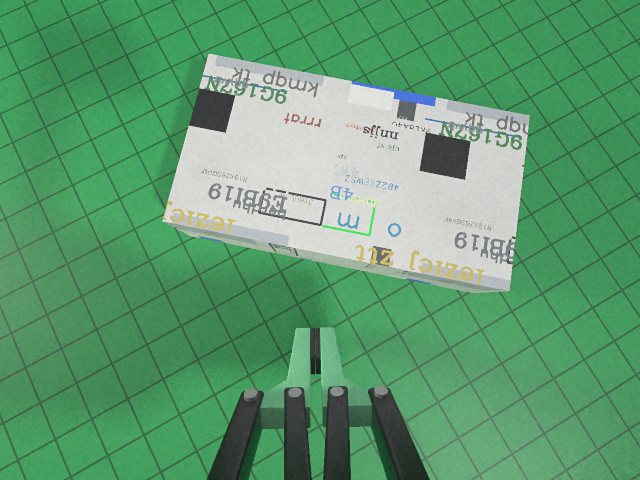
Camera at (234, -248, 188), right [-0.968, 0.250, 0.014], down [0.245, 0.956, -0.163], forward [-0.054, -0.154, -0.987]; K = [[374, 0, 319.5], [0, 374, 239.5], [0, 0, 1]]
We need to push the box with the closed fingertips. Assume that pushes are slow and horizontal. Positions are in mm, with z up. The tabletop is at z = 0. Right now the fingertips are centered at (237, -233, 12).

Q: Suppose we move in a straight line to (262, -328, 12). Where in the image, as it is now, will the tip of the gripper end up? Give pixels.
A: (219, 156)

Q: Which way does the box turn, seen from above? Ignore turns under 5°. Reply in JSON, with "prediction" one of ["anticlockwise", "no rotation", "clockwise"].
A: {"prediction": "clockwise"}

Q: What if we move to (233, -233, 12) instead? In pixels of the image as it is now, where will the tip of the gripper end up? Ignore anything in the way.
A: (325, 333)
